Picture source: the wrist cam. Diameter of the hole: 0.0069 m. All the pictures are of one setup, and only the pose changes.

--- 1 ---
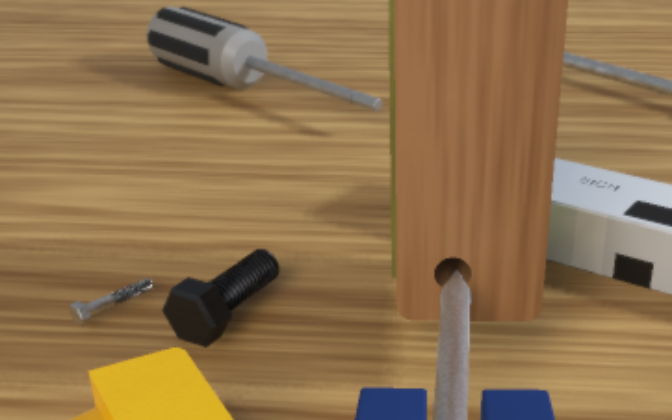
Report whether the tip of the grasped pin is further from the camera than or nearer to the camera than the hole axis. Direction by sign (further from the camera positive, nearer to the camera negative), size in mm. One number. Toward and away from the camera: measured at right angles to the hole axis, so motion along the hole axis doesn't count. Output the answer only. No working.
-1.5

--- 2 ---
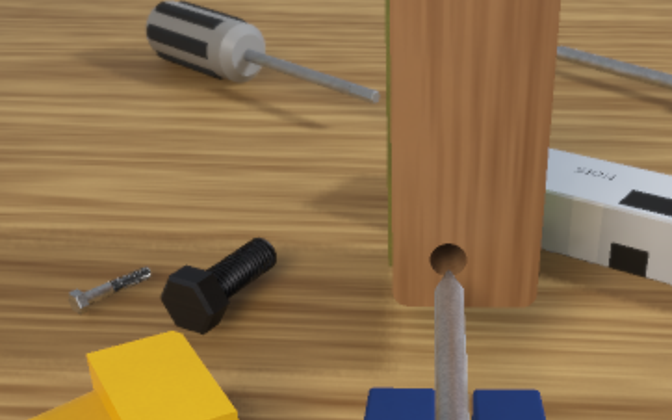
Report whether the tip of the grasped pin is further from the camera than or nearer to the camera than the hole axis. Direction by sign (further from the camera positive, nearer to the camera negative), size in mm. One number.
0.0

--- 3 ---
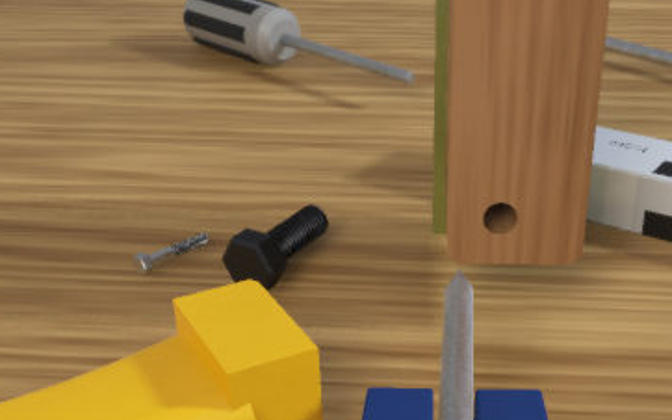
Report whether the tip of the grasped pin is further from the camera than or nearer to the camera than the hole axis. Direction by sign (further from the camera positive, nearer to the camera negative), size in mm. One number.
0.1

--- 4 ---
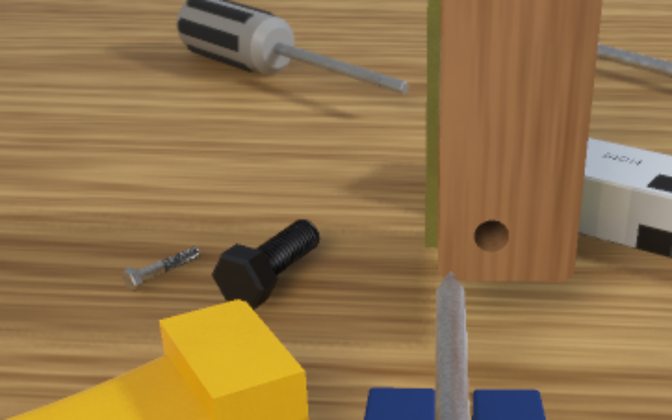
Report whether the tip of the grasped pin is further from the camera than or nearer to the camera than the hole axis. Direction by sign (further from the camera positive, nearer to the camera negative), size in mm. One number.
-1.4

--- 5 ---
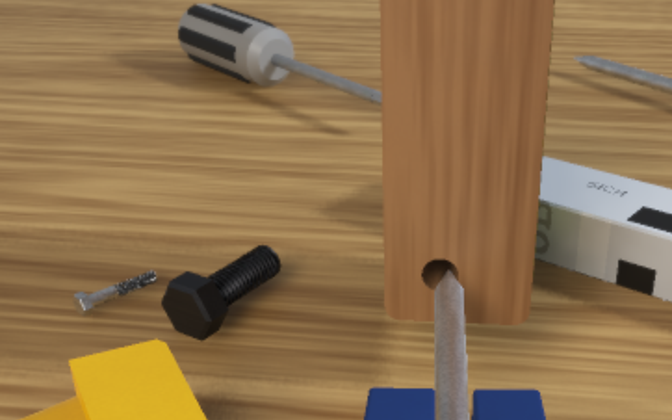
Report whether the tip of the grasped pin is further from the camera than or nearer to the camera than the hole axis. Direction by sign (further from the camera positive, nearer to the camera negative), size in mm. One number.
-1.9

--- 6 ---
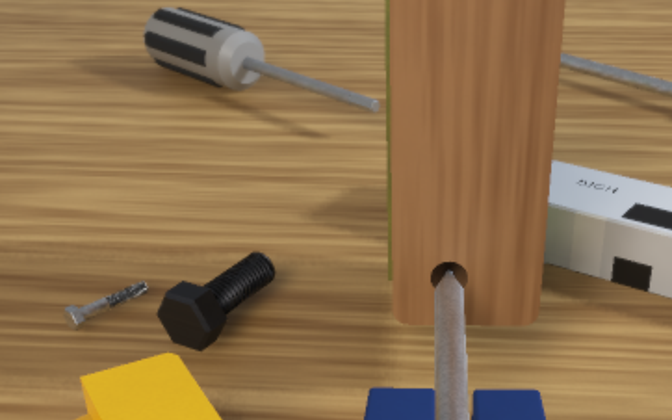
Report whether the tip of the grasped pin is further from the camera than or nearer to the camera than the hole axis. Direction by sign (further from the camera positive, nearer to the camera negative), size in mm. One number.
-1.4

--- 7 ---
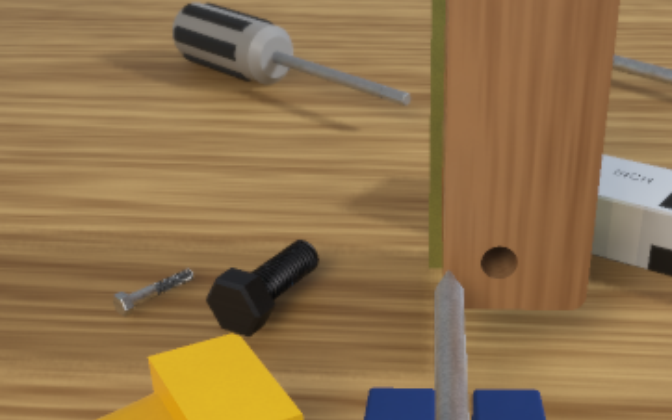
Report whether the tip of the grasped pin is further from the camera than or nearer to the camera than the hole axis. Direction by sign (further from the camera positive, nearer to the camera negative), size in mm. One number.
-1.7

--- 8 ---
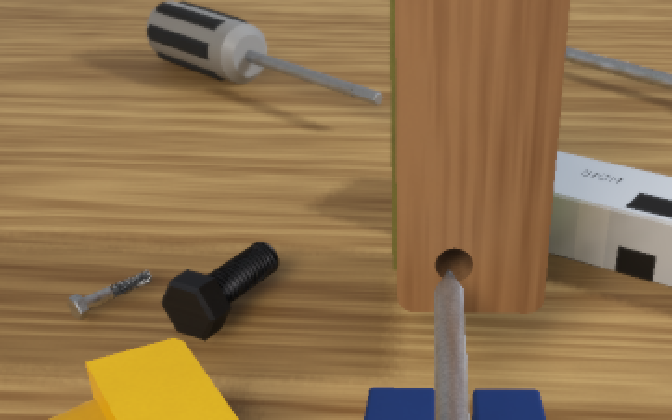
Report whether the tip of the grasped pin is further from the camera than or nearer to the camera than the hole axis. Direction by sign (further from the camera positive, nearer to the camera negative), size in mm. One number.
0.6
